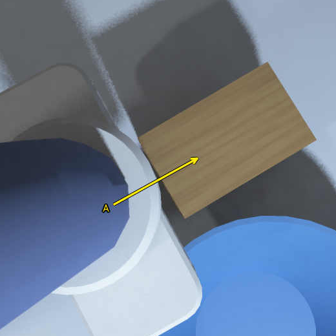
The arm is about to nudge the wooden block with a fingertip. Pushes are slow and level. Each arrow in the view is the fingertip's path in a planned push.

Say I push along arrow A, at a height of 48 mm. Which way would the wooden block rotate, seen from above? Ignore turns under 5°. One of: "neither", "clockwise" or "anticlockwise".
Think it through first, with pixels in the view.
The push goes from (114, 204) to (197, 158).
In the view, it goes mostly right.
The center of mass is at (220, 146).
The push's line passes through the center of mass.
Pushing right, through the center of mass, slides it with almost no turn.
Answer: neither
